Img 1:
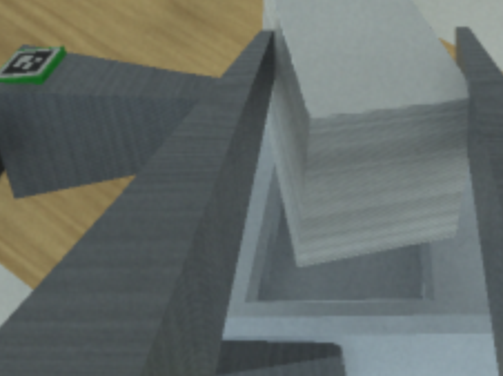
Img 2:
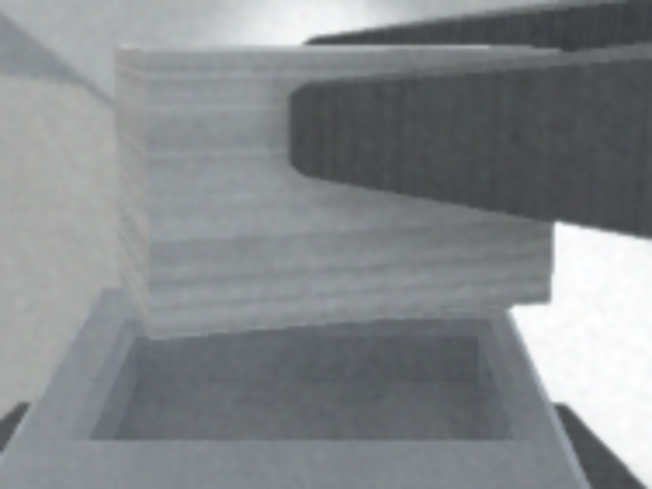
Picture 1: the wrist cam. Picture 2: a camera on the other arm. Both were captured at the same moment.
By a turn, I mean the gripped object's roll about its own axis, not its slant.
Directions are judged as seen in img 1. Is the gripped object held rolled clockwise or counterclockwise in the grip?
Counterclockwise
